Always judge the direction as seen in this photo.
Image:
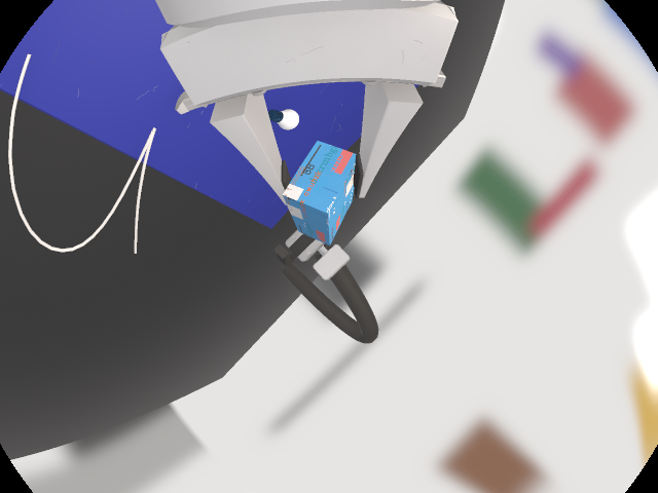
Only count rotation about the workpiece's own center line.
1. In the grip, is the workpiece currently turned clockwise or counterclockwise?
clockwise
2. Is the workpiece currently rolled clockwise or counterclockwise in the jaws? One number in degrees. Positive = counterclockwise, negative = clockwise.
-31
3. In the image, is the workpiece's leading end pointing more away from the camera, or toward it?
away
